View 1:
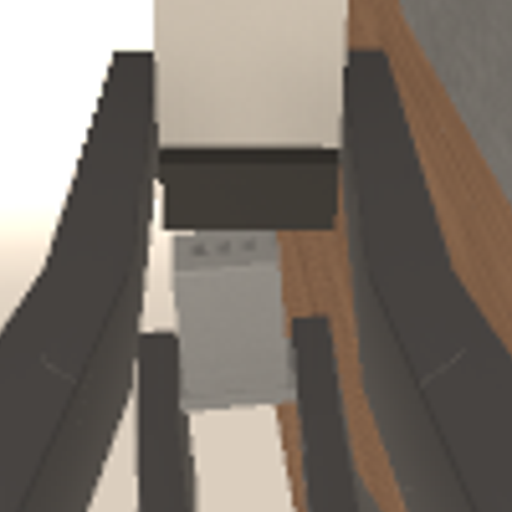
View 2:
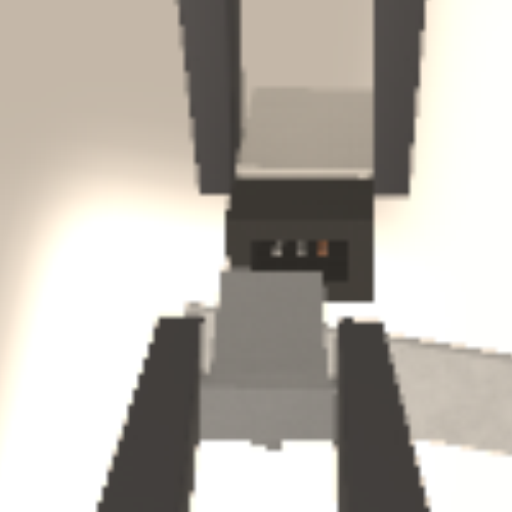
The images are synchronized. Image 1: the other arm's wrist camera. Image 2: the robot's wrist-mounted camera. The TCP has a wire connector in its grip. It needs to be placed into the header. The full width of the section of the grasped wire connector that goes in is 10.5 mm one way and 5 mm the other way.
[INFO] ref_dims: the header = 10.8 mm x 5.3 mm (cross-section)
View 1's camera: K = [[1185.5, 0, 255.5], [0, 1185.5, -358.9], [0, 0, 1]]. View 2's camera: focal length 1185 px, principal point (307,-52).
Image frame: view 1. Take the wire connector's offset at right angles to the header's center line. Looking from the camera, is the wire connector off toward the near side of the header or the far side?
Near side

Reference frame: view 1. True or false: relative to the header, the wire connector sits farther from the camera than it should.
False

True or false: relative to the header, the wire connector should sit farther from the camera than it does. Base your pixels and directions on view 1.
True

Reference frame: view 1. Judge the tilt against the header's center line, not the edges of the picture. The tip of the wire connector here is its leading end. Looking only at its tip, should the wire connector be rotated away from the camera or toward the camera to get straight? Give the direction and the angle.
Toward the camera, 3°

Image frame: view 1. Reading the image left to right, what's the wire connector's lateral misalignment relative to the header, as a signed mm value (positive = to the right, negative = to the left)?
-2 mm

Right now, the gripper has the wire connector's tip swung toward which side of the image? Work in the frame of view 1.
Left

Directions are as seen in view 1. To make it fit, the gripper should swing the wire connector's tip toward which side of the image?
Right

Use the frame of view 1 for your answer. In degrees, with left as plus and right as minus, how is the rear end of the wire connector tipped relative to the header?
-4°
